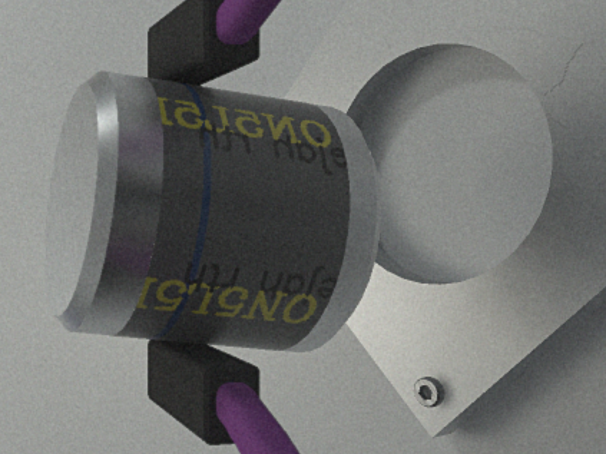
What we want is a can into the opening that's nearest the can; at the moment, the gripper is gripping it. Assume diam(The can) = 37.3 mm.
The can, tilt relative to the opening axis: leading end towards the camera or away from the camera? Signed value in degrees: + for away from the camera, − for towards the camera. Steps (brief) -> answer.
If it were straight, the can would be seen about 42° from end-on
It's seen about 61° from end-on
Its back end leans 61 - 42 = 19° away from the camera, so its leading end points towards the camera
Final answer: -19
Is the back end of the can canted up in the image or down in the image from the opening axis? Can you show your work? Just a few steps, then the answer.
Leading end at [316, 230]
30 mm back along its center line: [128, 206]
If it were straight, that would be at [158, 232]
The difference has a component of 22.9 px up in the image
At about 7.16 px/mm, that's 22.9 / 7.16 = 3.2 mm
Its back end leans asin(3.2 / 30) = 6° that way, so its leading end points down in the image
Final answer: Up
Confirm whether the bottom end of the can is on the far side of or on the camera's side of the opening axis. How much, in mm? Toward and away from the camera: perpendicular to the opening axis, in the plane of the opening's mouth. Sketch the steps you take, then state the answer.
Leading end at [316, 230], opening at [428, 164]
Gap along the axis ≈ 25.9 mm
Pushed straight in, it lands at [423, 228]
Its miss has a component of 2.9 px away from the camera
Scale that way ≈ 5.31 px/mm
Offset = 2.9 / 5.31 = 0.5 mm
Final answer: Far side, 0.5 mm
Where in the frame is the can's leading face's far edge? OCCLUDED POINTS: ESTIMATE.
[267, 228]
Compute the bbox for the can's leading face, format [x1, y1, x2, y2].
[266, 122, 381, 339]
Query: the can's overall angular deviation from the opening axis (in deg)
20°
